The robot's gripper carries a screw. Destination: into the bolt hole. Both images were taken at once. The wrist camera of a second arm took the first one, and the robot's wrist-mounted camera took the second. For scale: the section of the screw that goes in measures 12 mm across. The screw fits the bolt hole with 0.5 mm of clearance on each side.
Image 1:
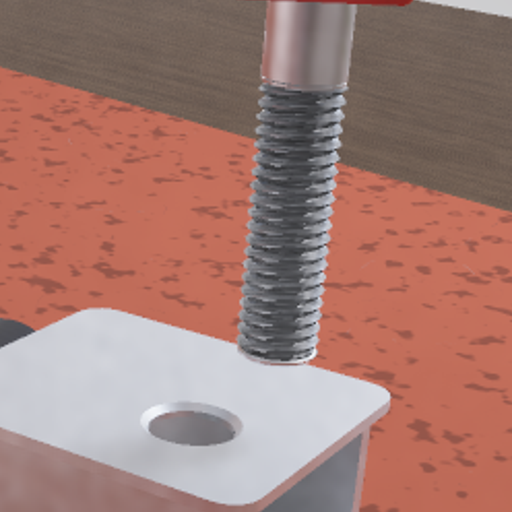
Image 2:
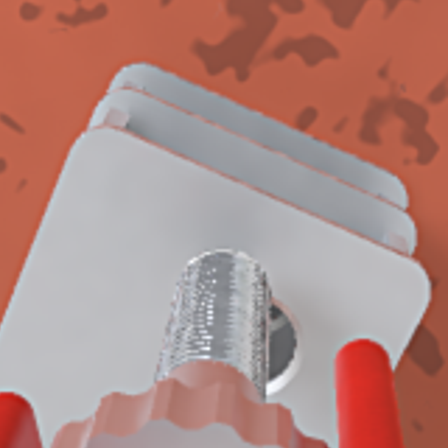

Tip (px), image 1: [276, 352]
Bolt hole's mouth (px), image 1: [191, 423]
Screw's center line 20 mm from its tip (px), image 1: [289, 220]
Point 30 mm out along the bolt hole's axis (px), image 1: [206, 229]
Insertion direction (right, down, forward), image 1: [-0.05, 0.91, 0.42]
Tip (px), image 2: [223, 292]
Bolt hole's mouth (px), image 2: [247, 345]
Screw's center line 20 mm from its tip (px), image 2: [216, 347]
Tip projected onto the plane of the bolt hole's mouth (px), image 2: [227, 265]
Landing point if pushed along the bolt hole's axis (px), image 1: [268, 424]
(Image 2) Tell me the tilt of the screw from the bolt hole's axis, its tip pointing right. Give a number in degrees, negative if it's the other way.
0
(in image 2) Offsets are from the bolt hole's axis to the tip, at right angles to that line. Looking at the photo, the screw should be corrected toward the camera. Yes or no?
No
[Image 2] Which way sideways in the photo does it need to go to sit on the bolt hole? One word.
right
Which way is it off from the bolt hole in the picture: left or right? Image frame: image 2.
Left
